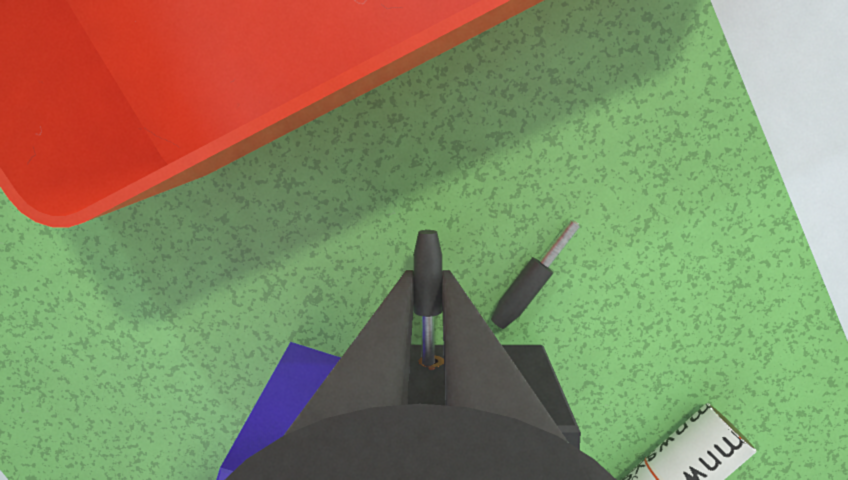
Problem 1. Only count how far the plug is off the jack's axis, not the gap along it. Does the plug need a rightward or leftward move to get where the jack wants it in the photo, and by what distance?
Rightward, 1 mm
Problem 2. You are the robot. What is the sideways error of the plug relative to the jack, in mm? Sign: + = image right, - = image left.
-1 mm
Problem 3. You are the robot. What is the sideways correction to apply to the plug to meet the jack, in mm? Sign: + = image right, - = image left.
+1 mm
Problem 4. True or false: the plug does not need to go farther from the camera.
False
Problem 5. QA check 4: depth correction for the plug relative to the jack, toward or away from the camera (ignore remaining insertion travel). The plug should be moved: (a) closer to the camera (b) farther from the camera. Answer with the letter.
b
